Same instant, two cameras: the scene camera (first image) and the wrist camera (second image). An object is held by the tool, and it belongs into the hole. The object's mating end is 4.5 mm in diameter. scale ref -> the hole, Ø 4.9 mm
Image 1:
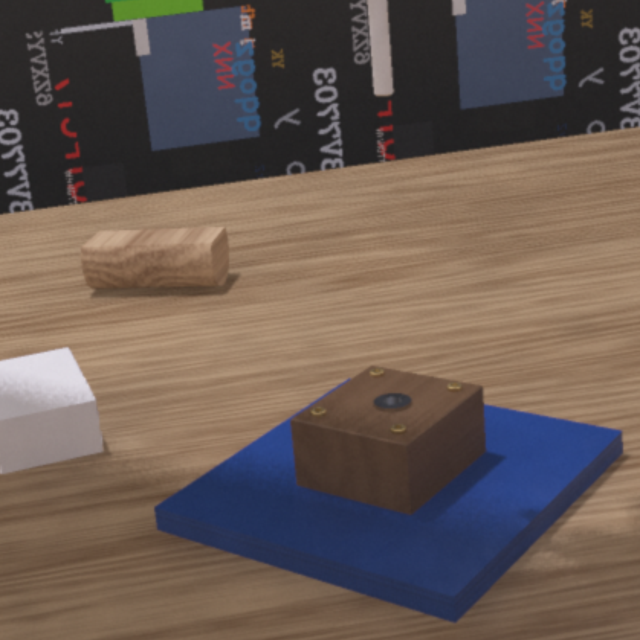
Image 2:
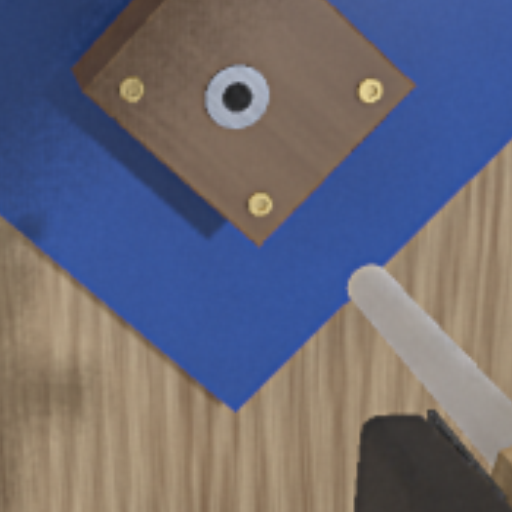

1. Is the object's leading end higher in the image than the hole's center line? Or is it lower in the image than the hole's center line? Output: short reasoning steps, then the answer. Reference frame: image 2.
Tip at (367, 284), hole at (237, 97)
Gap along the axis ≈ 82.2 mm
Pushed straight in, it lands at (217, 116)
Its miss has a component of 19.3 px toward the bottom of the picture
Scale that way ≈ 6.25 px/mm
Offset = 19.3 / 6.25 = 3.1 mm
Final answer: lower
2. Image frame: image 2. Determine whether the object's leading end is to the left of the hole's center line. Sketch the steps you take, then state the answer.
Tip at (367, 284), hole at (237, 97)
Gap along the axis ≈ 82.2 mm
Pushed straight in, it lands at (217, 116)
Its miss has a component of 18.6 px to the left
Scale that way ≈ 6.28 px/mm
Offset = 18.6 / 6.28 = 3.0 mm
Final answer: yes
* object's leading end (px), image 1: (383, 94)
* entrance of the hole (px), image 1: (392, 400)
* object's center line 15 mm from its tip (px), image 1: (379, 32)
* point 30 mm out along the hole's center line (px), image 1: (384, 294)
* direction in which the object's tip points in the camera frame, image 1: [0.11, 0.94, 0.32]
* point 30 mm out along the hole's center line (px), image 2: (281, 140)
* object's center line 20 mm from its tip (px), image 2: (431, 355)
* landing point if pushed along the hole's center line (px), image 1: (406, 403)
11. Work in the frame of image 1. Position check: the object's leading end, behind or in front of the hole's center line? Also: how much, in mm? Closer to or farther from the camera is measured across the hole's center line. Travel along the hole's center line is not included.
2.5 mm in front
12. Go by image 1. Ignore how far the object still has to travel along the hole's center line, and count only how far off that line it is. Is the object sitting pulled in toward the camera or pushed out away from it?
Pulled in toward the camera, 2.5 mm.
